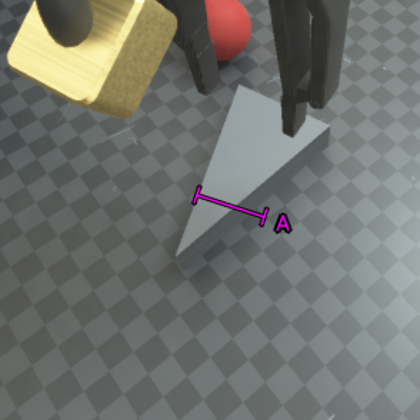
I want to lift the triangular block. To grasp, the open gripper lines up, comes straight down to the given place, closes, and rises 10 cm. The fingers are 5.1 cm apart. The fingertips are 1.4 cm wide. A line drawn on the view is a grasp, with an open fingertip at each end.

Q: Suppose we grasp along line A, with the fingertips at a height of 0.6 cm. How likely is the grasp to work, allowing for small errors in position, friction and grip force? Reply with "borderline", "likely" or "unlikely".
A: likely
